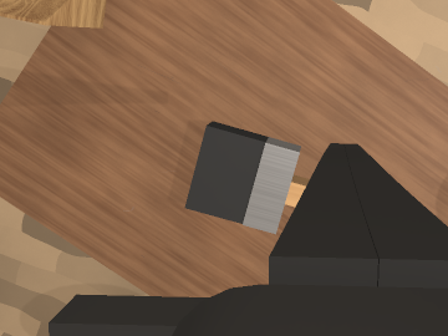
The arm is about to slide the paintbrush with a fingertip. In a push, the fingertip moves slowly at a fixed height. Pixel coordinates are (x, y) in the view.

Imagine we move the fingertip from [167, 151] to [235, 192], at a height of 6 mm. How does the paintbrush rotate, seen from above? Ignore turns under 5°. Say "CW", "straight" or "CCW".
CCW

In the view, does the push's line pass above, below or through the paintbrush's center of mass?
Below it

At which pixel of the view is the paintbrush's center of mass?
[275, 185]
